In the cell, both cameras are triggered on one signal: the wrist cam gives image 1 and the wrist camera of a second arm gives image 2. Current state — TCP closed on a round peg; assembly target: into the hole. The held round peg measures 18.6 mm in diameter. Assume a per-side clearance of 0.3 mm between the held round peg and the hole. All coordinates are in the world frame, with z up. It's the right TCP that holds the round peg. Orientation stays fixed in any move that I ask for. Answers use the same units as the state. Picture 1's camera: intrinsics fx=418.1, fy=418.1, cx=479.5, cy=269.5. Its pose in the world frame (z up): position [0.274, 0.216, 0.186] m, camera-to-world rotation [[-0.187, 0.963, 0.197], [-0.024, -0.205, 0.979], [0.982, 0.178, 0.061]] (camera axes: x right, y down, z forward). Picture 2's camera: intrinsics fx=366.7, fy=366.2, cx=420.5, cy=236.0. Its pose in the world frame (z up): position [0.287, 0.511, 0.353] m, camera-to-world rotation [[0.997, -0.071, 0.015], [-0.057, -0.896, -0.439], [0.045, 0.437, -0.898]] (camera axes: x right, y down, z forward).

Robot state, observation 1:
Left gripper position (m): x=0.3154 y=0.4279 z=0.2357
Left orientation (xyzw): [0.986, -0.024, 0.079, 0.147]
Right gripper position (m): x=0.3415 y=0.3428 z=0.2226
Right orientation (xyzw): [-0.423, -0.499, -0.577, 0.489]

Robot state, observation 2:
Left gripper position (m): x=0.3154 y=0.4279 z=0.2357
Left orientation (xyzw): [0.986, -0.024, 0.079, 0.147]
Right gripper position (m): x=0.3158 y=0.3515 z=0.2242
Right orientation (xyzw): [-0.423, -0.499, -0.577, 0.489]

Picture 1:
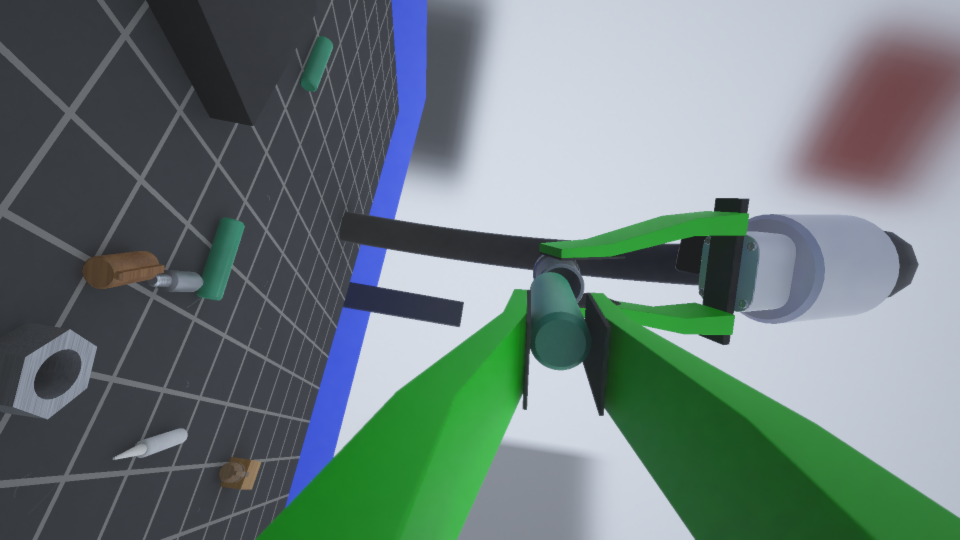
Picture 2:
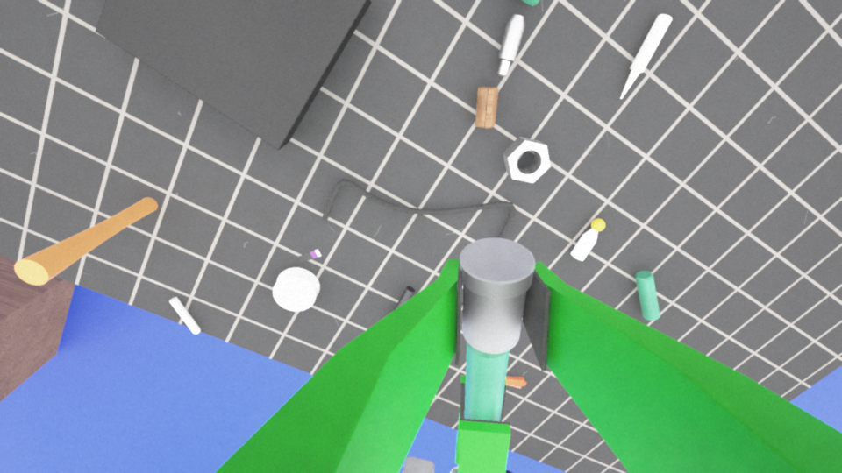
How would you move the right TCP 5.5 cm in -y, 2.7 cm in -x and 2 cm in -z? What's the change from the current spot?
x=-0.0270 y=-0.0550 z=-0.0200
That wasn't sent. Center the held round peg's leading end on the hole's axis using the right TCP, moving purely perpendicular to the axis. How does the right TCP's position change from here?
x=-0.0009 y=-0.0008 z=0.0054
